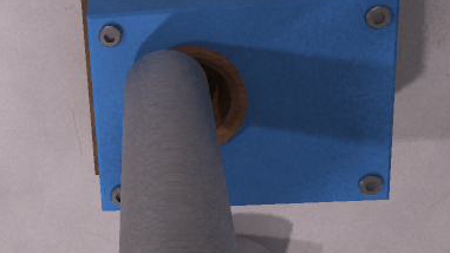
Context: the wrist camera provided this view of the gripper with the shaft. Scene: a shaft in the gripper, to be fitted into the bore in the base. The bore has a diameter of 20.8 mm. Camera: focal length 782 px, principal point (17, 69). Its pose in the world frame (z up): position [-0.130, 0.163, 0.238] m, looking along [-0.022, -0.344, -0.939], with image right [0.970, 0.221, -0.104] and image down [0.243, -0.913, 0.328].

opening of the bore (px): (190, 104)
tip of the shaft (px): (165, 87)
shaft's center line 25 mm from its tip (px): (169, 139)
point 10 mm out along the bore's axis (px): (194, 119)
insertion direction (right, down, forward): [0.10, -0.33, 0.94]
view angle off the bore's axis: 22°
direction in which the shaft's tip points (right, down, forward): [0.14, -0.44, 0.89]
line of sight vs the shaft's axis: 27°
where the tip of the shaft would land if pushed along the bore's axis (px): (164, 83)

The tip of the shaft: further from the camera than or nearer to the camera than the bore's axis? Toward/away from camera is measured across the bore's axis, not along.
nearer

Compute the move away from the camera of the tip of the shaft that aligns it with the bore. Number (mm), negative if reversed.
6.9

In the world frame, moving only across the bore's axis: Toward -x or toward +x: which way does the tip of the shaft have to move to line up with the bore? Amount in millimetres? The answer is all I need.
7.7 mm +x

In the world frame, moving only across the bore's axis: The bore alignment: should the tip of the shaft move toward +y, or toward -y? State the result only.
-y

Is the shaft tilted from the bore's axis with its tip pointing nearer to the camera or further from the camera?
nearer

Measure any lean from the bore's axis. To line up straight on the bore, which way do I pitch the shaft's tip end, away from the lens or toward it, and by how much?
Away from the lens, 6°

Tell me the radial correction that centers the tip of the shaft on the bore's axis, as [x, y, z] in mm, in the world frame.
[7.7, -3.6, 0.0]

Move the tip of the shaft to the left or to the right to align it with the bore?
right

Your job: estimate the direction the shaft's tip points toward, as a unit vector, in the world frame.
[0.01, 0.12, -0.99]
